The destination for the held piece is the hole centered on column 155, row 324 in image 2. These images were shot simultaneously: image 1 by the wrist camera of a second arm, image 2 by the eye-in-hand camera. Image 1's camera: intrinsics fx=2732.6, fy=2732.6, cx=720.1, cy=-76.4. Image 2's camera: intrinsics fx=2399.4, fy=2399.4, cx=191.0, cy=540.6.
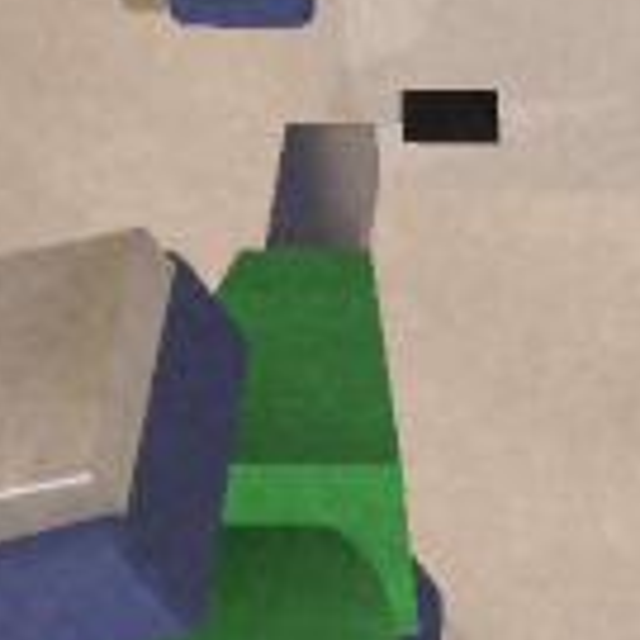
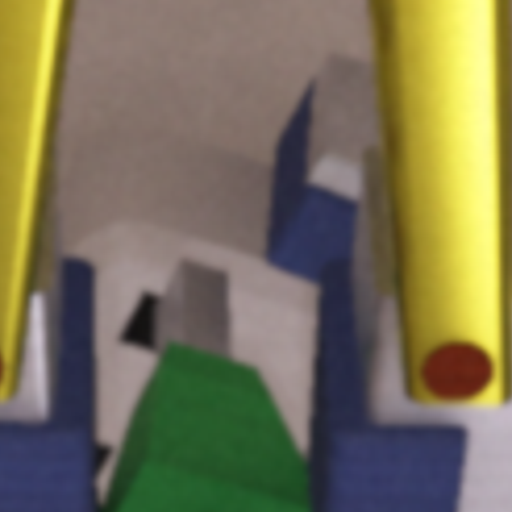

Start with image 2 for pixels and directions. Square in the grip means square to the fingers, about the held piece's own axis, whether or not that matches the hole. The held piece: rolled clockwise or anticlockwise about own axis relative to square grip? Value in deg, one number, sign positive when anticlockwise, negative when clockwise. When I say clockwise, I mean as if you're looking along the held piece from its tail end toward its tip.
-22
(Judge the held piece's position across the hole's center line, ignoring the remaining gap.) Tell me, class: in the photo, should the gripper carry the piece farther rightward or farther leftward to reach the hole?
It should carry it farther leftward.
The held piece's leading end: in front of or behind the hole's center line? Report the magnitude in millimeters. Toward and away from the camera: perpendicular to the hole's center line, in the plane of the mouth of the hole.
In front, 6 mm
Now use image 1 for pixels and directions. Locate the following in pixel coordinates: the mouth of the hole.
[450, 117]
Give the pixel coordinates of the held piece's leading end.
[334, 145]
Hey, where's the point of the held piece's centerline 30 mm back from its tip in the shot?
[272, 544]
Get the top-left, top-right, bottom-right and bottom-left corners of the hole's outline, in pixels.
[399, 89], [497, 90], [500, 144], [403, 143]
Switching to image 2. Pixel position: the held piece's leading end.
[191, 288]
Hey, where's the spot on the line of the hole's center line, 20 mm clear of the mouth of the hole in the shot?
[157, 490]
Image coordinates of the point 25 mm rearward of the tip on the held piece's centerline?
[198, 503]
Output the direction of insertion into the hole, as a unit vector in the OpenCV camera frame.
[-0.02, -0.71, 0.70]
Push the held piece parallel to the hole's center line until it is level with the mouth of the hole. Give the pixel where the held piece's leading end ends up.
[191, 265]
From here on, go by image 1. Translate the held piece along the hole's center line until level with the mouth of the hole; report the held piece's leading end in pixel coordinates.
[339, 112]
